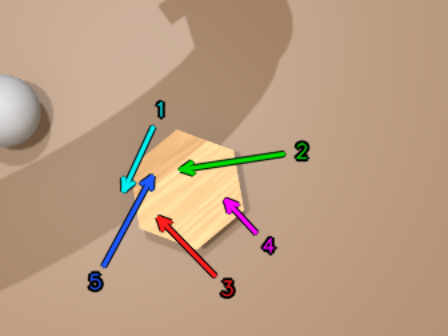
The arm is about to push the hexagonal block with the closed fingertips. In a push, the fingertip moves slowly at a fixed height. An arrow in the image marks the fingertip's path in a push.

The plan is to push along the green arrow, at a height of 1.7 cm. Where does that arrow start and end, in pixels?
From (283, 154) to (181, 169)

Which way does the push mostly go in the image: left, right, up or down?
left

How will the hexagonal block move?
It slides, and turns counterclockwise by about 30° (seen from above).
